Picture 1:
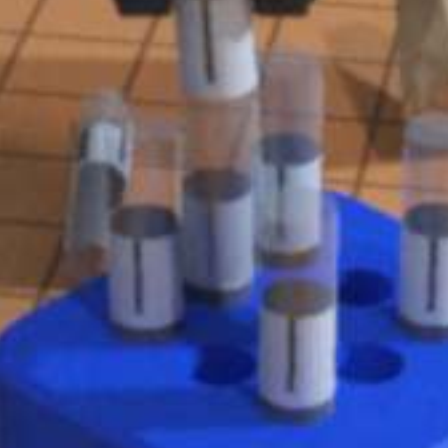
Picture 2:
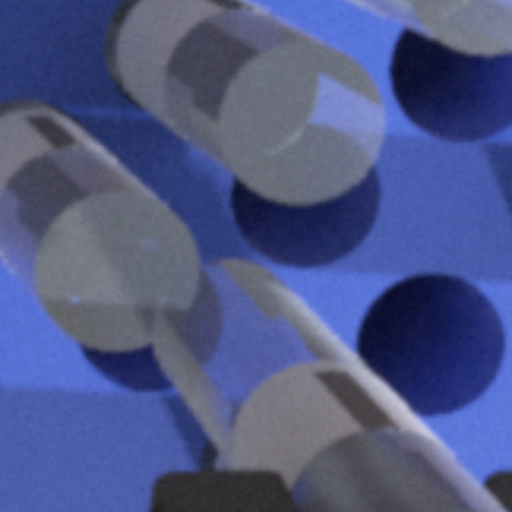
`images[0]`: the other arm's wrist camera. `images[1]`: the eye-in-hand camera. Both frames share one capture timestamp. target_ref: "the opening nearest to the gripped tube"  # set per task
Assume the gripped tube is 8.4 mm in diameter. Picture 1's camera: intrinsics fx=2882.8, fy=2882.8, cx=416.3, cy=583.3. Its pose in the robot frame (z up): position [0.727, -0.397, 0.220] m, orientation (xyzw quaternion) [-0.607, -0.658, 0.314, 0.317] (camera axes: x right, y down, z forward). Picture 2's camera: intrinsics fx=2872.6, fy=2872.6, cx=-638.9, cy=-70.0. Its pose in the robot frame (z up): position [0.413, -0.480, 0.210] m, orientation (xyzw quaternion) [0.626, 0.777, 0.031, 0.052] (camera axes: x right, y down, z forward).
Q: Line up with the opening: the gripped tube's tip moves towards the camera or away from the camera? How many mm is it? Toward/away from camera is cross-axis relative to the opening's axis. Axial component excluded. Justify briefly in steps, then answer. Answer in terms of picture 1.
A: Picture 1: leading end at (231, 266), opening at (220, 364)
Picture 2: leading end at (225, 328), opening at (148, 320)
Let g be the gap along the axis, d the offset away from picture 1's camera, and s the offset to the right in picture 1
s ≈ 1.3 mm
In picture 1 it looks 11.2 mm out along the axis: 0.84 g + 0.54 d = 11.2
In picture 2 it looks 3.0 mm out along the axis: 0.33 g - 0.63 d + 0.71 s = 3.0
Solving: g = 11.6 mm, d = 2.8 mm
Final answer: 2.8 mm towards

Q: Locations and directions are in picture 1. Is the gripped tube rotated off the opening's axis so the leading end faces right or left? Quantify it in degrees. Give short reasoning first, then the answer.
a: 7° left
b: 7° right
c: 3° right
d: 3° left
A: Leading end at (231, 266)
30 mm back along its center line: (214, 26)
If it were straight, that would be at (230, 26)
The difference has a component of 15.7 px left
At about 9.28 px/mm, that's 15.7 / 9.28 = 1.7 mm
Its rear end leans asin(1.7 / 30) = 3° that way, so its leading end points right
Final answer: c

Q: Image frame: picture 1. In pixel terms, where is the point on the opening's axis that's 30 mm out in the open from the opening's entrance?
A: (218, 134)

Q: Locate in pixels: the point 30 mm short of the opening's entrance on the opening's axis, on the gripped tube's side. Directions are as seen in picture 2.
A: (286, 469)

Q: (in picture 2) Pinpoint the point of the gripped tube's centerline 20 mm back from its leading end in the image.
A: (305, 426)

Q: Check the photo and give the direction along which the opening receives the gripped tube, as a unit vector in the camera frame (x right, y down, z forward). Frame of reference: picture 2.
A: [0.04, -0.11, 0.99]

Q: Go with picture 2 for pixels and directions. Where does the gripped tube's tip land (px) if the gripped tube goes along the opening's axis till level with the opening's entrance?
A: (176, 280)

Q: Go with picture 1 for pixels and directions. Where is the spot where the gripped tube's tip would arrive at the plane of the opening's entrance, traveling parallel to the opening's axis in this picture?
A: (231, 352)
